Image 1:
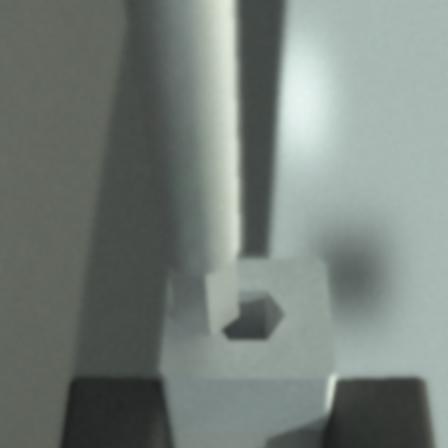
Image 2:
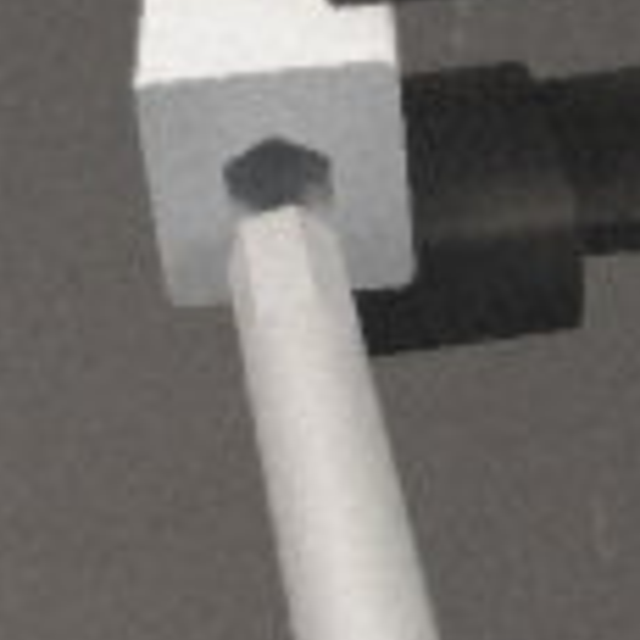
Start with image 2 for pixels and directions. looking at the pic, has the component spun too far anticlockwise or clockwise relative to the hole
clockwise
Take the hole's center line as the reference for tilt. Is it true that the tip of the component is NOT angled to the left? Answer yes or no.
no
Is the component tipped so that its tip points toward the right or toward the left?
Its tip points toward the left.
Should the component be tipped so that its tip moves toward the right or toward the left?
Its tip should move toward the right.
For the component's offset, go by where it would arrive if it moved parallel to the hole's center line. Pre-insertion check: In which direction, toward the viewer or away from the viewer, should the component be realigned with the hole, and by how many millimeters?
Toward the viewer, 4 mm
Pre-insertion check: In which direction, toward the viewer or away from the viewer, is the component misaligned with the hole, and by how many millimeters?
Away from the viewer, 4 mm
